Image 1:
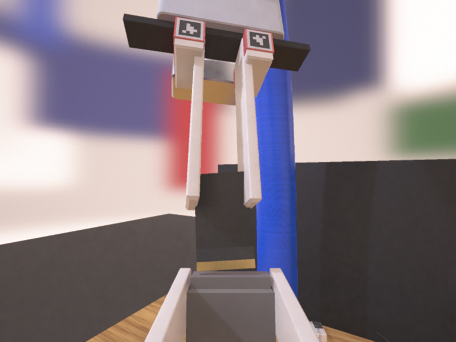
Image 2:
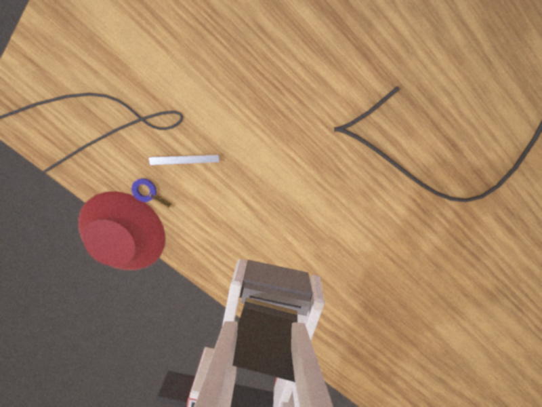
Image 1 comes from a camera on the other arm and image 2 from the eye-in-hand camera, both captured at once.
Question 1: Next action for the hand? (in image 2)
Swing the held ribbon cable's rear end 2 degrees right and 5 degrees to the far side, pivoting on its tip. Move the held ribbon cable 2 mm right. Then push it straight in.
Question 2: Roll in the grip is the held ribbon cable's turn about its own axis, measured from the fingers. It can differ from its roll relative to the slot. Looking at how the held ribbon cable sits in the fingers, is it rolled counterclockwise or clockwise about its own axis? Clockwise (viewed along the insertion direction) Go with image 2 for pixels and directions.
clockwise
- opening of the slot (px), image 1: (230, 274)
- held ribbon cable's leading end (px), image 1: (226, 269)
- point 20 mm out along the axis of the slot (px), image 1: (230, 231)
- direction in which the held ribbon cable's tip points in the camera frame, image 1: [0.06, 0.98, -0.19]
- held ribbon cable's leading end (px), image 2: (271, 304)
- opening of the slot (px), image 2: (275, 302)
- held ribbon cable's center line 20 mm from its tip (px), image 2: (268, 327)
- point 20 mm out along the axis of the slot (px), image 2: (275, 328)
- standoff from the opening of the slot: 2 mm
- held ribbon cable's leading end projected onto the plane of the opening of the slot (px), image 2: (271, 301)
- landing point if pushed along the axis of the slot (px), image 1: (226, 274)
